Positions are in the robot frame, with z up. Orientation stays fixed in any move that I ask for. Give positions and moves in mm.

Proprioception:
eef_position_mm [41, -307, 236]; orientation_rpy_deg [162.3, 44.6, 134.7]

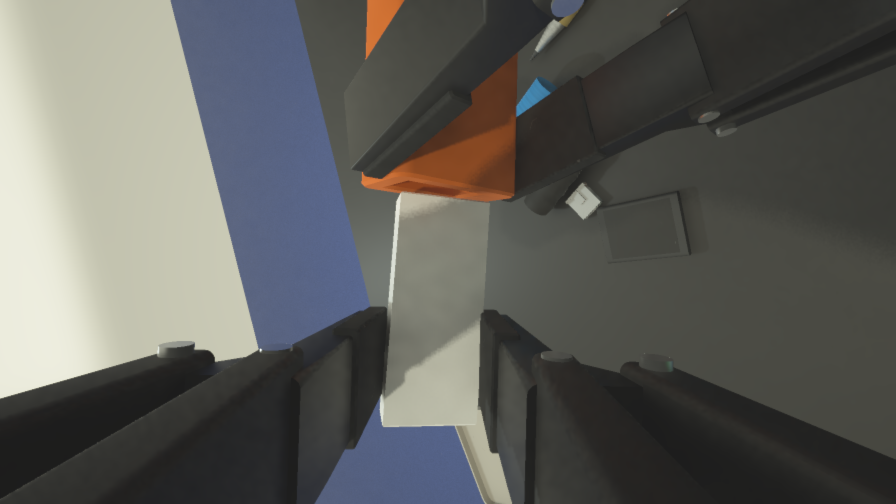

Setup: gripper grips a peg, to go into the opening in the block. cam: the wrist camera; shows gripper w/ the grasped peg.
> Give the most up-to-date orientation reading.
[162.3, 44.6, 134.7]
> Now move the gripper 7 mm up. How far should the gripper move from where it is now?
[0, 0, 7]
